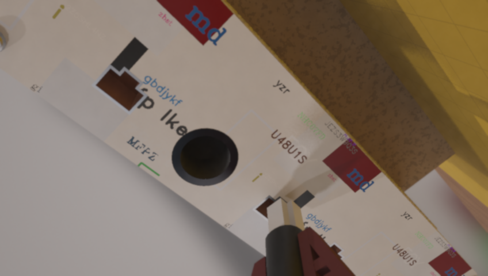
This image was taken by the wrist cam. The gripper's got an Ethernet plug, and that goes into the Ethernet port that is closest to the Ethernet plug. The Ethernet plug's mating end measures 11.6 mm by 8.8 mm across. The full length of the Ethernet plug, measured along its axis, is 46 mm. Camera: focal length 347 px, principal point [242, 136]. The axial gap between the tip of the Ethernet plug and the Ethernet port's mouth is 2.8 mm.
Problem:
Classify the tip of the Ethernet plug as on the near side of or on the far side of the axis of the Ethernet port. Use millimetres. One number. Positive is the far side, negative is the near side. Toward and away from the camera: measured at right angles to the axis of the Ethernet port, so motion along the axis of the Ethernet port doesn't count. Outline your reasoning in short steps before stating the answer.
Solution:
Tip at [284, 211], Ethernet port at [272, 211]
Gap along the axis ≈ 2.8 mm
Pushed straight in, it lands at [282, 207]
Its miss has a component of 1.6 px to the near side
Scale that way ≈ 2.09 px/mm
Offset = 1.6 / 2.09 = 0.8 mm
Answer: -0.8
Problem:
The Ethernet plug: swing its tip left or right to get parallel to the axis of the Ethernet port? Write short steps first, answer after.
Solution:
Tip at [284, 211]
20 mm back along its center line: [290, 253]
If it were straight, that would be at [298, 252]
The difference has a component of 8.4 px left
At about 3.18 px/mm, that's 8.4 / 3.18 = 2.6 mm
Its rear end leans asin(2.6 / 20) = 7° that way, so its tip points right
Answer: Left
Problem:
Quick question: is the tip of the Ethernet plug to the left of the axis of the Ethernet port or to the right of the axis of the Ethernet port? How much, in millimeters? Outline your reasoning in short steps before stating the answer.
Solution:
Tip at [284, 211], Ethernet port at [272, 211]
Gap along the axis ≈ 2.8 mm
Pushed straight in, it lands at [282, 207]
Its miss has a component of 10.9 px right
Scale that way ≈ 2.67 px/mm
Offset = 10.9 / 2.67 = 4.1 mm
Answer: Right, 4.1 mm
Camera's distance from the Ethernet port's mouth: 13.4 cm
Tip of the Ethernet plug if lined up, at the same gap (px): [274, 216]
